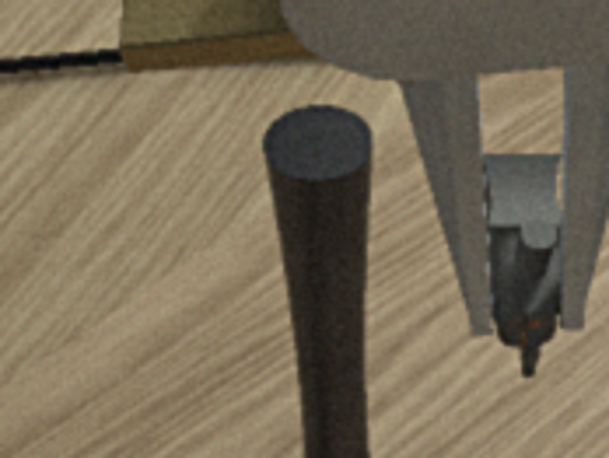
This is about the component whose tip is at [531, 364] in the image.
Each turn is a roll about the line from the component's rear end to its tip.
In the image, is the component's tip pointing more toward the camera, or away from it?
Toward
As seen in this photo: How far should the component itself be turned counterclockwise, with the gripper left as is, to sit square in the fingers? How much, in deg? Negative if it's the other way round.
9
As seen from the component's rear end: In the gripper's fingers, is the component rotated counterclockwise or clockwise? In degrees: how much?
Counterclockwise, 9 degrees
